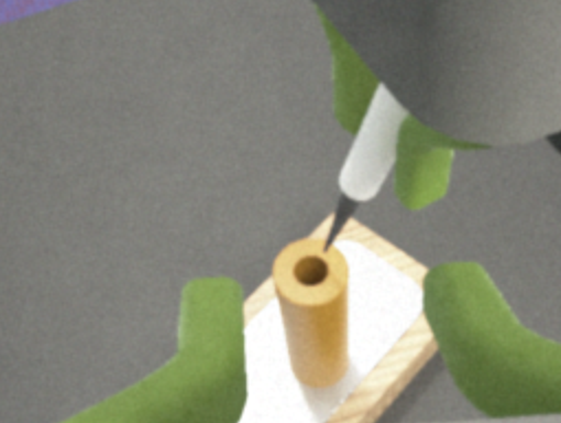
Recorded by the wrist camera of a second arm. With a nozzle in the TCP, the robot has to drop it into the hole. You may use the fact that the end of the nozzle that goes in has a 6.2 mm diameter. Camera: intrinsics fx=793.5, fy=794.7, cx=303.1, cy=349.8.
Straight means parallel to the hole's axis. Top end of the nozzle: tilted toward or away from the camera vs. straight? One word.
toward
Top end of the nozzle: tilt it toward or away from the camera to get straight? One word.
away
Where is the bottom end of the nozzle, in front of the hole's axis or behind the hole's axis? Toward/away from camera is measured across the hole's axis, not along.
behind
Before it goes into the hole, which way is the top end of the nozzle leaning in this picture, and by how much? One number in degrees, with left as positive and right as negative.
-9.9°
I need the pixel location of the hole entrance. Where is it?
(311, 270)
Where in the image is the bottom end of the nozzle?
(324, 251)
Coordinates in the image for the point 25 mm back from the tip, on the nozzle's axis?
(339, 221)
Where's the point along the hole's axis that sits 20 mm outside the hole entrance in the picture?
(307, 233)
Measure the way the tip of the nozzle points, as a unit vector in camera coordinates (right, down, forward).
[-0.13, 0.20, 0.97]
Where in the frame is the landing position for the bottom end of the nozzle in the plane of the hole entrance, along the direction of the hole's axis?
(325, 264)
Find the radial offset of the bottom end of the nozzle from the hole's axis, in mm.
5
